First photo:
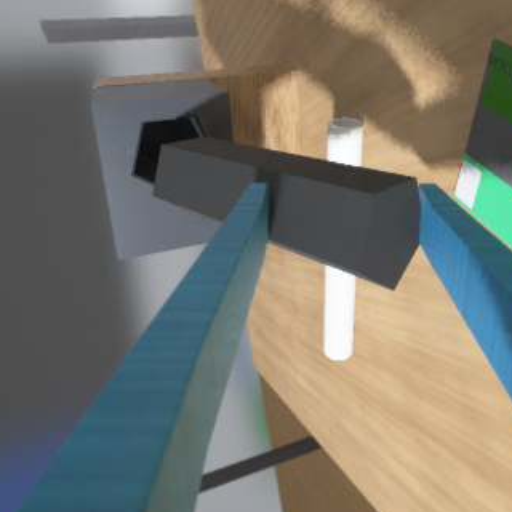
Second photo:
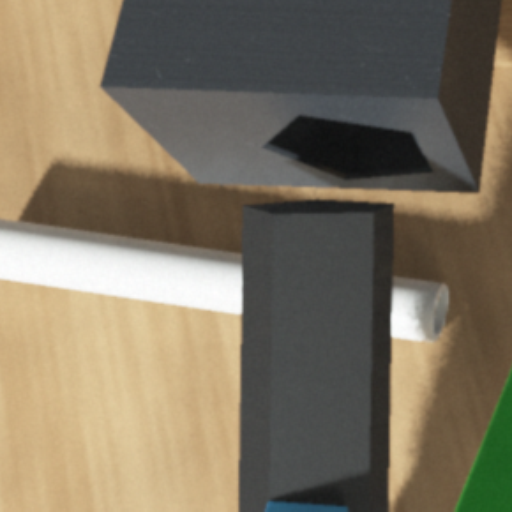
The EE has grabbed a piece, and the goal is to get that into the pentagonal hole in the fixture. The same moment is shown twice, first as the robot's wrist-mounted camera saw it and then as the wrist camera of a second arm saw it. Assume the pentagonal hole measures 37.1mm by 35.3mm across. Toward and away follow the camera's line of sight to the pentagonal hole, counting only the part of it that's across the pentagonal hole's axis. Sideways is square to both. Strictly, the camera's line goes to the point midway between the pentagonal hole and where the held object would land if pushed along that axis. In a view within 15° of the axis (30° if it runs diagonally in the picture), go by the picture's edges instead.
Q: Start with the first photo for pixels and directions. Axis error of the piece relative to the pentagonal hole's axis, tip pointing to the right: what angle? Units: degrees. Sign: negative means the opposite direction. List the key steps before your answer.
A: Tip at (186, 173)
50 mm back along its center line: (267, 197)
If it were straight, that would be at (209, 214)
The difference has a component of 60.8 px to the right
At about 2.97 px/mm, that's 60.8 / 2.97 = 20.5 mm
Its tail end leans asin(20.5 / 50) = 24° that way, so its tip points to the left
Answer: -24
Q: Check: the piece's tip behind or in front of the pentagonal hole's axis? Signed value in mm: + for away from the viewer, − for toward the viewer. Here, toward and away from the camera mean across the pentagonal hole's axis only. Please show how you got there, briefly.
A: The first photo: tip at (186, 173), pentagonal hole at (176, 155)
The second photo: tip at (321, 206), pentagonal hole at (351, 150)
Let g be the gap along the axis, d the offset away from the first photo's camera, and s the offset to the right in the first photo
s ≈ 0.3 mm
In the first photo it looks 9.0 mm out along the axis: 0.26 g + 0.97 d = 9.0
In the second photo it looks 13.5 mm out along the axis: 0.94 g + 0.21 d + 0.28 s = 13.5
Solving: g = 13.0 mm, d = 5.8 mm
Answer: +5.8
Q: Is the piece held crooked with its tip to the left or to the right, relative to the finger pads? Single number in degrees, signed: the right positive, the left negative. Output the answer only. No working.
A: -47
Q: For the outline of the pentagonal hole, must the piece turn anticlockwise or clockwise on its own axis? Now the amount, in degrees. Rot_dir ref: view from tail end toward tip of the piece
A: Anticlockwise, 2°
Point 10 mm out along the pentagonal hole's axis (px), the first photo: (179, 160)
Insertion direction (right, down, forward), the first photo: [-0.37, -0.26, 0.89]
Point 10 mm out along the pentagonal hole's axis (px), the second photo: (344, 191)
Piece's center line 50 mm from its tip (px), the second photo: (317, 426)
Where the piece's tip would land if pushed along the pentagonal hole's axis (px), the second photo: (330, 153)
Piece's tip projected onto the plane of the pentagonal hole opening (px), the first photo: (182, 166)
